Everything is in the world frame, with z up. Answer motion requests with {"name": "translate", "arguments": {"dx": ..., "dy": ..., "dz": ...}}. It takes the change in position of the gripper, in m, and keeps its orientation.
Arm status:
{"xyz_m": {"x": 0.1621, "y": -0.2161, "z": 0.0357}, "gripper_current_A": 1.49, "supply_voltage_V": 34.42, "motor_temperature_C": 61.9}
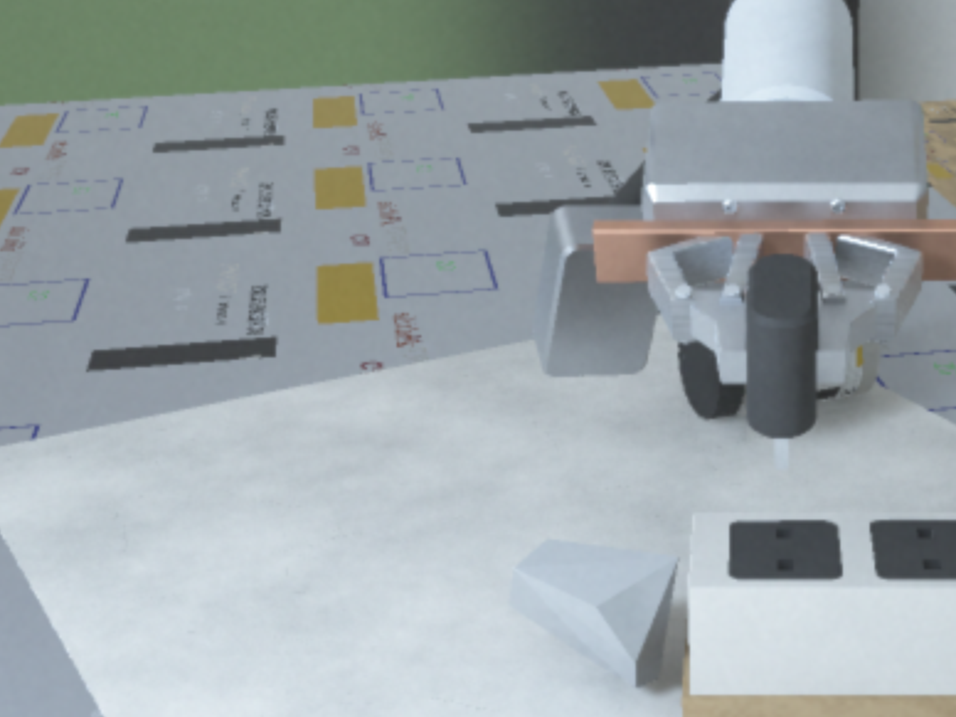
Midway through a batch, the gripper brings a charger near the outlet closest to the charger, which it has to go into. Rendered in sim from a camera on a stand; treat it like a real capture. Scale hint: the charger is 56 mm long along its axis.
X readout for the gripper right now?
0.1621 m

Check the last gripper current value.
1.49 A
